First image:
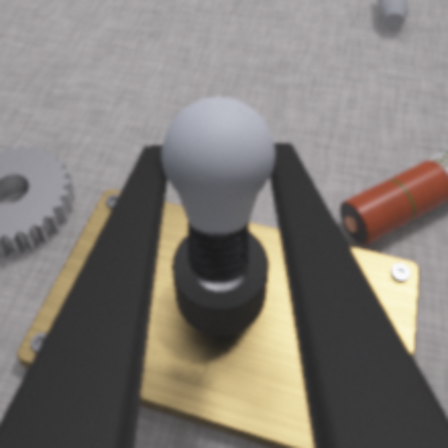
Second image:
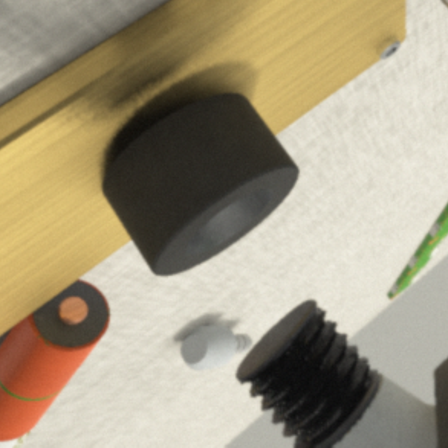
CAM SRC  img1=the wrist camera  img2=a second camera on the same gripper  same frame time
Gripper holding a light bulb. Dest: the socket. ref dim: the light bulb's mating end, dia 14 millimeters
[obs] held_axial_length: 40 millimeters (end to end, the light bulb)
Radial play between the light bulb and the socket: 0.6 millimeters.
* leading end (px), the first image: (218, 263)
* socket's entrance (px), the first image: (220, 263)
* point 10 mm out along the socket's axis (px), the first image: (220, 242)
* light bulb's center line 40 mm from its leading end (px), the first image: (218, 103)
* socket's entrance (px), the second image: (230, 221)
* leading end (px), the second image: (274, 335)
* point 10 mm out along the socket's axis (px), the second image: (267, 274)
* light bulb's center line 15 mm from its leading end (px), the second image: (347, 421)
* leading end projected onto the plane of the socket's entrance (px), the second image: (197, 220)
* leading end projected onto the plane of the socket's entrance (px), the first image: (219, 303)
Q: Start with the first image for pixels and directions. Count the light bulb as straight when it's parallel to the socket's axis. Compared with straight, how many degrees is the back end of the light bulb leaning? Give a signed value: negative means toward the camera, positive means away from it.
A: +19°
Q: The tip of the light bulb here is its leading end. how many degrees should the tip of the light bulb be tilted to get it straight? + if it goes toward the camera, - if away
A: -19°
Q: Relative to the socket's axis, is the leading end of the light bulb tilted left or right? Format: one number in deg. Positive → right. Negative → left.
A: -1
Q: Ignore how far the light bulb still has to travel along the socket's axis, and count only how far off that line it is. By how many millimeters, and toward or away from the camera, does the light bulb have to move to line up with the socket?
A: 11 mm away from the camera.
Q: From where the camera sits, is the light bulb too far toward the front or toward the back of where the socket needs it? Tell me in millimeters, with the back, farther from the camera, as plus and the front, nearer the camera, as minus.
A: -11 mm
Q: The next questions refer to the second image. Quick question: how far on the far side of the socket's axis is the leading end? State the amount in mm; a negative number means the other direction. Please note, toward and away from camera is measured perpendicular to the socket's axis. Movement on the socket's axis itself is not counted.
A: -10
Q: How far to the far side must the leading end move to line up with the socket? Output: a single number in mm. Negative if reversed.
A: 10
